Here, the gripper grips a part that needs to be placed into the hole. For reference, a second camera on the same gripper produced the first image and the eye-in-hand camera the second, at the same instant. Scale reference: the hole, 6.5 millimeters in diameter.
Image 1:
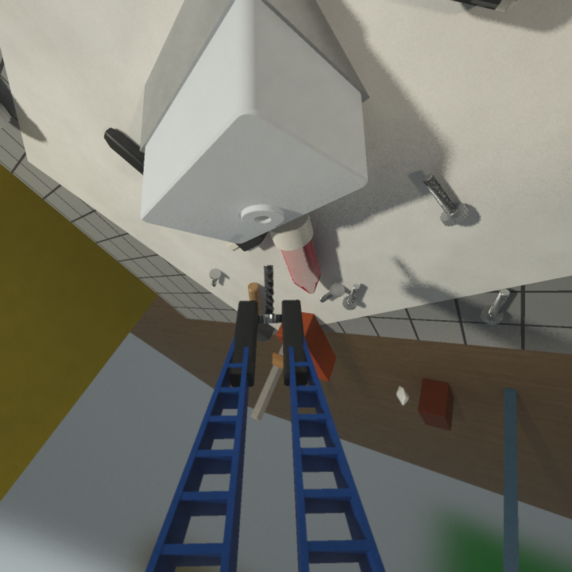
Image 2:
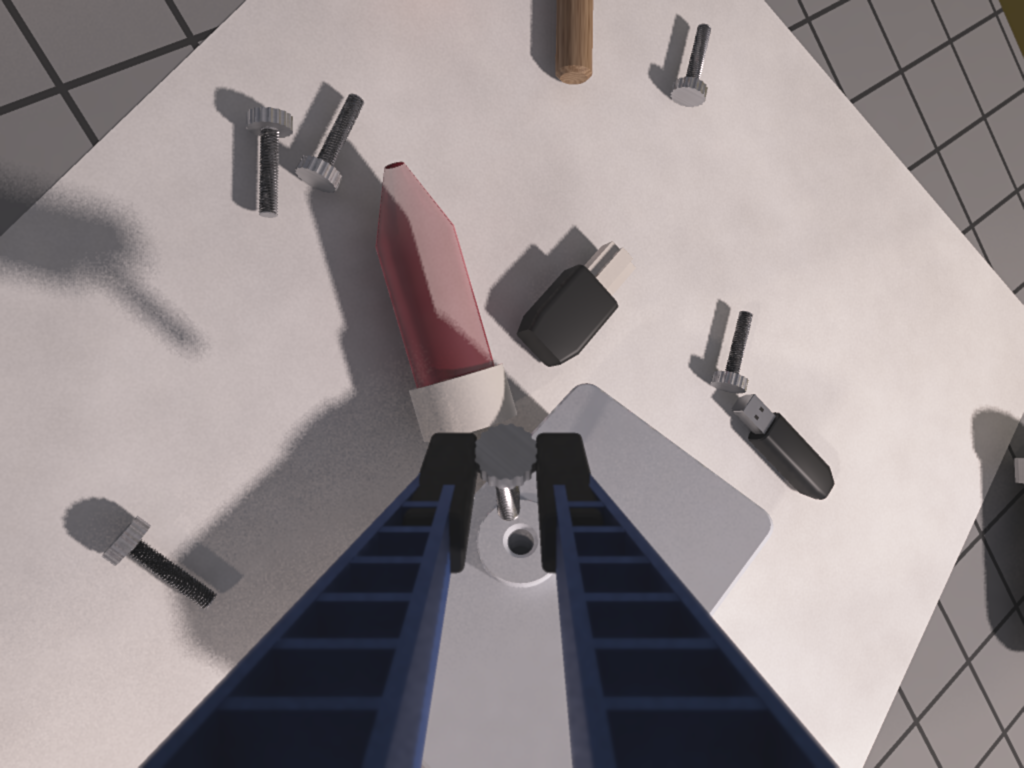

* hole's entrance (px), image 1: (262, 219)
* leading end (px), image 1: (268, 265)
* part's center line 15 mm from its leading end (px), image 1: (269, 296)
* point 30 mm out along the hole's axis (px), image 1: (263, 278)
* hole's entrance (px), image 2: (520, 540)
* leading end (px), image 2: (508, 511)
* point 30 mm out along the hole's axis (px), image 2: (521, 500)
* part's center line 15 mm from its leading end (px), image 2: (507, 480)
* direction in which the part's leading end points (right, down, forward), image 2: [0.01, 0.55, 0.84]
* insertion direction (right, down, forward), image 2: [0.00, 0.46, 0.89]
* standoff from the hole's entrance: 23.6 mm
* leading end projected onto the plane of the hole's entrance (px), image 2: (509, 541)
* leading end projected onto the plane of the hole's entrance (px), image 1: (267, 219)
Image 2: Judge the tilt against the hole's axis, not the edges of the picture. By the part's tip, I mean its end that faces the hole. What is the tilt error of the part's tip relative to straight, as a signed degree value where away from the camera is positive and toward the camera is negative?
-6°
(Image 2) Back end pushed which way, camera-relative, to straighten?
Toward the camera.
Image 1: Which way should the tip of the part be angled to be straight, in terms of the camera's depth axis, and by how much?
Away from the camera, 6°
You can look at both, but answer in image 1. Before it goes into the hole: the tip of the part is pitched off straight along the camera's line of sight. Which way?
Toward the lens
